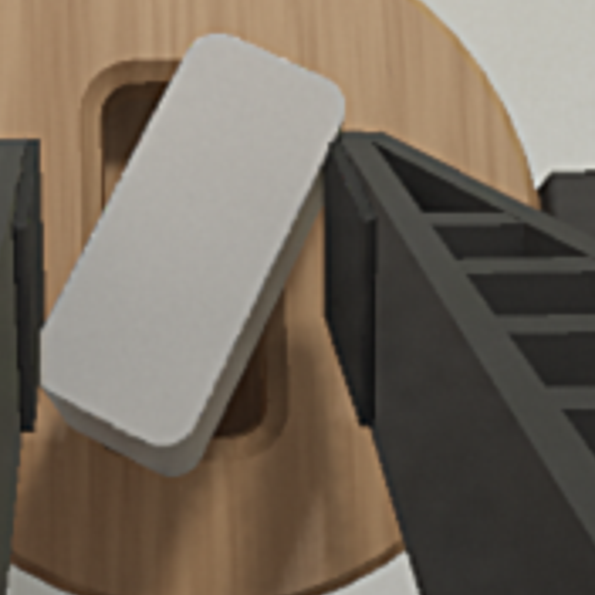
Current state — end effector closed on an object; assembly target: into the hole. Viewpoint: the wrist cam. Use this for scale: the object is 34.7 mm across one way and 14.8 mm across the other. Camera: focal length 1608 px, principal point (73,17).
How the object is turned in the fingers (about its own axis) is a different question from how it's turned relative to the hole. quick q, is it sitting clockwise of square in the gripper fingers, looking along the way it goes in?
yes

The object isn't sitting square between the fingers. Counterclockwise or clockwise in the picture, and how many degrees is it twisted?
Clockwise, 28°

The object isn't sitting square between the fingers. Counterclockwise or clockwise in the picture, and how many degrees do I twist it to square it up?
Counterclockwise, 28°

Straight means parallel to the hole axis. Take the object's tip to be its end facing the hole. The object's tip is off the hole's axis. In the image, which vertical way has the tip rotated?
Down

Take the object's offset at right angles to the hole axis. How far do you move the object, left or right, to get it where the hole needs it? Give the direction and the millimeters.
1.4 mm left

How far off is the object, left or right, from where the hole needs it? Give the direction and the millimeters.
1.4 mm right

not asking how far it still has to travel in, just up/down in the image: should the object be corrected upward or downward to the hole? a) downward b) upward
b

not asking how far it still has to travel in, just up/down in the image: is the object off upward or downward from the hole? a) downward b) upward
a

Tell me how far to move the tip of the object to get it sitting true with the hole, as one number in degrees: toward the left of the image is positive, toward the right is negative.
2°

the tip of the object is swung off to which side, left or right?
right

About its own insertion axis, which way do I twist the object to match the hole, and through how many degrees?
Counterclockwise, through 28 degrees.

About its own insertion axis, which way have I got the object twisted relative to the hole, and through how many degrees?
Clockwise, through 28 degrees.

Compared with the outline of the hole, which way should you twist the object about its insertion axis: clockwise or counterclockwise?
Twist it counterclockwise.
